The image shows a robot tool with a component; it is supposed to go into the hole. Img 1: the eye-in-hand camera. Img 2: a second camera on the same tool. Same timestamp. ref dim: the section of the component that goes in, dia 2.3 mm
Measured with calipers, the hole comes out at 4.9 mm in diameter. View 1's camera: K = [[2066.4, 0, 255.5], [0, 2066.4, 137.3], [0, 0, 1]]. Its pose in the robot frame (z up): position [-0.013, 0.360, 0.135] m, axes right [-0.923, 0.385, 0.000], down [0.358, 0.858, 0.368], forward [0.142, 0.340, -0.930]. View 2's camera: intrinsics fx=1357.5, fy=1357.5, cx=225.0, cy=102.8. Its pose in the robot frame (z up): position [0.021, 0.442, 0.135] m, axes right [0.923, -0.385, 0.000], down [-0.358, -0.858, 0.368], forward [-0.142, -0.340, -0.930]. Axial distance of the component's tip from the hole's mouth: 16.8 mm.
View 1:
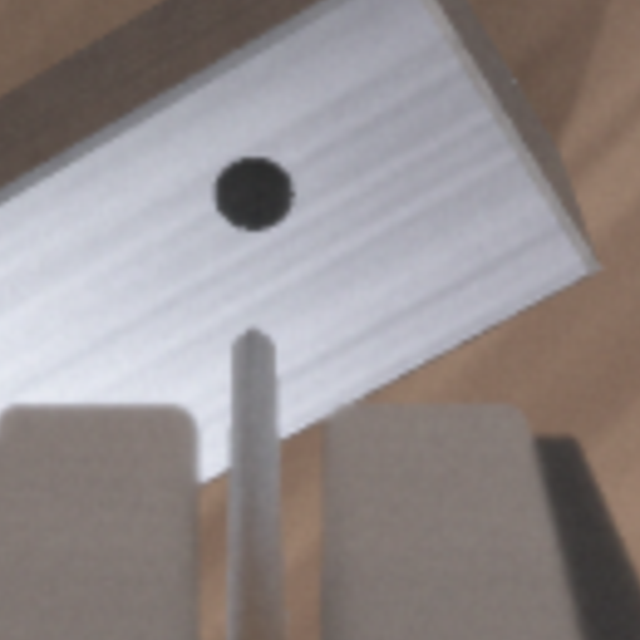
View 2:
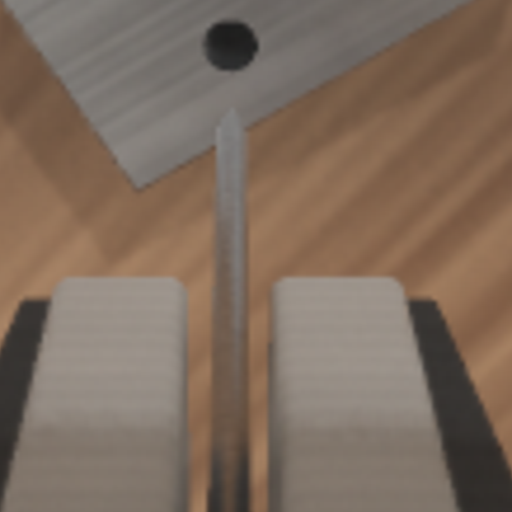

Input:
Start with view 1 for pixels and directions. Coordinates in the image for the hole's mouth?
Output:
[253, 194]
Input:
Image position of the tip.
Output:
[253, 329]
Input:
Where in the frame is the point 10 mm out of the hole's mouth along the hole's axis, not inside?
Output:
[253, 264]
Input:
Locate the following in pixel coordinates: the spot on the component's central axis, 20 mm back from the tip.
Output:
[255, 488]
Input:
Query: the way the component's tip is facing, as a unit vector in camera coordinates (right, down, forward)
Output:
[-0.01, -0.25, 0.97]
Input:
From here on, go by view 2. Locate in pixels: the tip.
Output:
[231, 110]
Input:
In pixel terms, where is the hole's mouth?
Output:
[230, 46]
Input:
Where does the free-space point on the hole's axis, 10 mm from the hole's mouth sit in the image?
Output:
[230, 86]
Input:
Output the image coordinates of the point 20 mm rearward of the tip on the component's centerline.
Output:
[230, 260]
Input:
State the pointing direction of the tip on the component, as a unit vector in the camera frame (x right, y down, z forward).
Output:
[0.01, -0.48, 0.88]
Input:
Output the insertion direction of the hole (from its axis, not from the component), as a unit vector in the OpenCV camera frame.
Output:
[0.00, -0.37, 0.93]
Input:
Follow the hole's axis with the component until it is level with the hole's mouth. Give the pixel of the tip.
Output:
[230, 40]
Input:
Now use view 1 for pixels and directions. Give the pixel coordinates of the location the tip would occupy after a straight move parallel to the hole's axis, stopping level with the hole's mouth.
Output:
[253, 202]
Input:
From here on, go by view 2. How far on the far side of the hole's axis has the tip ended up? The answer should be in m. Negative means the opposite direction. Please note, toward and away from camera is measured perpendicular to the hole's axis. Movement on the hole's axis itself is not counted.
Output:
-0.0005
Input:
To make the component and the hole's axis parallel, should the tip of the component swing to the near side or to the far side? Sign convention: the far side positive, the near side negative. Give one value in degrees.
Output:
+7
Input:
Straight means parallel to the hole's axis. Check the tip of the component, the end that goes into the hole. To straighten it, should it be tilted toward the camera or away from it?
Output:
Away from it
